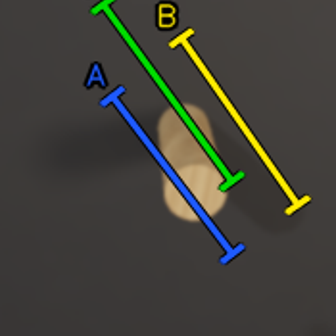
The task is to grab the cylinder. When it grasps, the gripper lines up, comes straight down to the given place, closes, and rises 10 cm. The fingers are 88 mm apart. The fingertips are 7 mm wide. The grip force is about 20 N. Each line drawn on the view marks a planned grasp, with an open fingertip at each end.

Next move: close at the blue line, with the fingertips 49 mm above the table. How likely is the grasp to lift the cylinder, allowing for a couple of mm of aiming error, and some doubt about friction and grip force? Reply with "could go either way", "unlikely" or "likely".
likely
